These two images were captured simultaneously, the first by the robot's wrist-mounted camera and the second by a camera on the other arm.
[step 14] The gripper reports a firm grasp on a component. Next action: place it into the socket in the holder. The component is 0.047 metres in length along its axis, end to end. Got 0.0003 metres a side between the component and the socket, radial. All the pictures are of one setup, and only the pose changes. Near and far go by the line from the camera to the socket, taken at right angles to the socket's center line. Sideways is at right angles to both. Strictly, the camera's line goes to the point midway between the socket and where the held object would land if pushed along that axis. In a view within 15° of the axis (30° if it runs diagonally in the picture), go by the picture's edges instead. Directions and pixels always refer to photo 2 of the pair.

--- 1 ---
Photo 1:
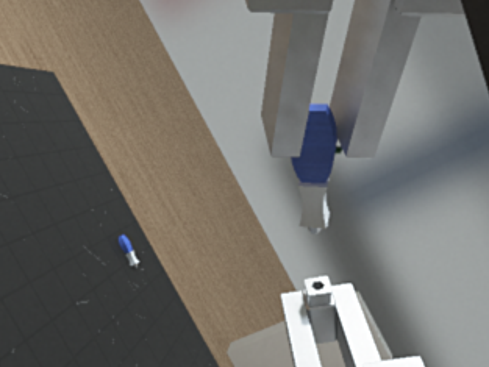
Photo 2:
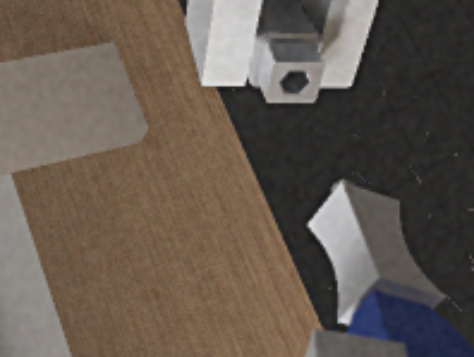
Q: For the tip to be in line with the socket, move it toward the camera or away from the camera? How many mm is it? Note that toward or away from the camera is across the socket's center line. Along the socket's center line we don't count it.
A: 0.2 mm toward

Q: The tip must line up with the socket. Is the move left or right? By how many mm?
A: 0.1 mm right
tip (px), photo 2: (342, 187)

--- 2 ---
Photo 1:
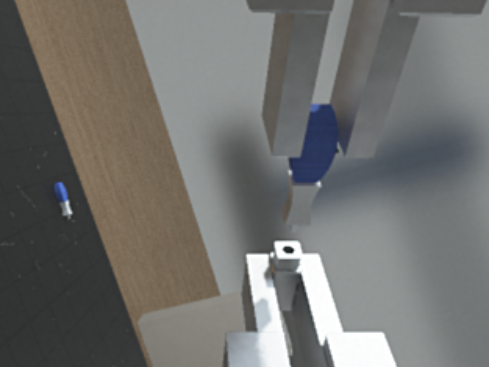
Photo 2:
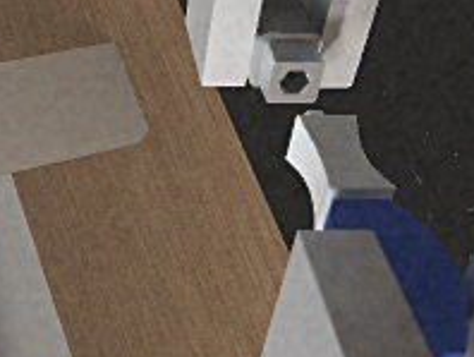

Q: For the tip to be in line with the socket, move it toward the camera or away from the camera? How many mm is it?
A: 0.0 mm

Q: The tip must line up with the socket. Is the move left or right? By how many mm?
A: 0.0 mm
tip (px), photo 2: (311, 117)

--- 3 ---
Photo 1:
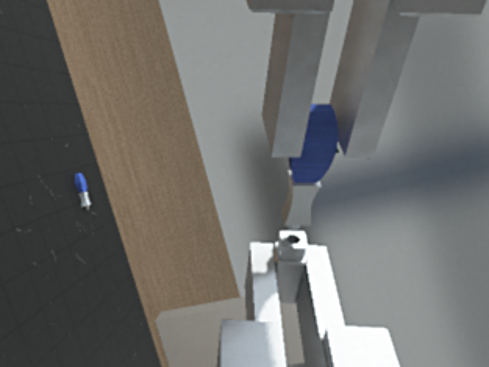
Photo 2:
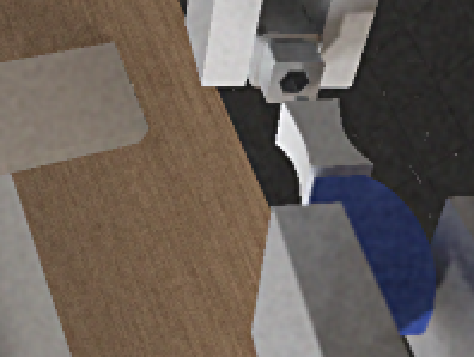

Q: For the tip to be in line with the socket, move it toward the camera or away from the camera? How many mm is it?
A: 2.1 mm toward

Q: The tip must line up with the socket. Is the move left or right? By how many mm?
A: 0.9 mm right
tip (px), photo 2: (298, 102)
